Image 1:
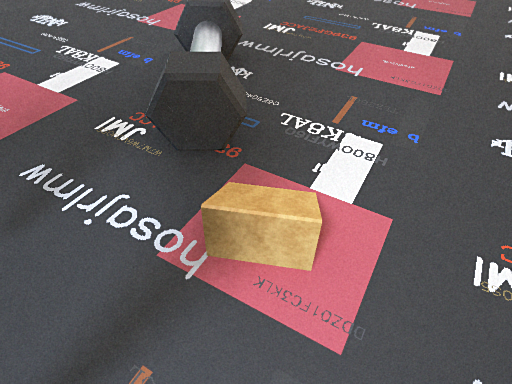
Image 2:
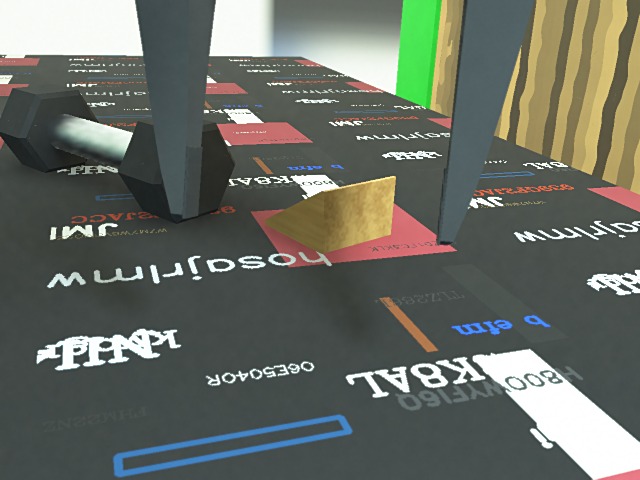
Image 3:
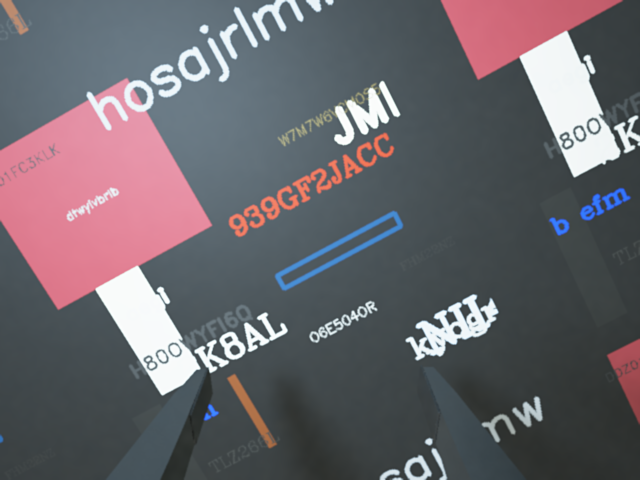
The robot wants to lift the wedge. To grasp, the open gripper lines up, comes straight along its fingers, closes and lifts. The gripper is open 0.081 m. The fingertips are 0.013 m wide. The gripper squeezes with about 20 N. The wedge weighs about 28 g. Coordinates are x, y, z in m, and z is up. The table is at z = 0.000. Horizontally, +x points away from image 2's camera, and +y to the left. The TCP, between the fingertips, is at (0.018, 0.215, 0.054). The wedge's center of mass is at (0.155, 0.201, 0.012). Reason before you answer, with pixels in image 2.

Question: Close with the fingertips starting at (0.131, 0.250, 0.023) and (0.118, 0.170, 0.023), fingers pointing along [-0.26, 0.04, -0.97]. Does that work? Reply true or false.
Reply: Open fingertips: (241, 203) and (402, 219)
Their height above the table: 0.023 m
Way in: clear.
The fingers overlap it by 0.012 m from their tips.
They meet a corner or a slope.
That's too steep for friction to hold.
Answer: false
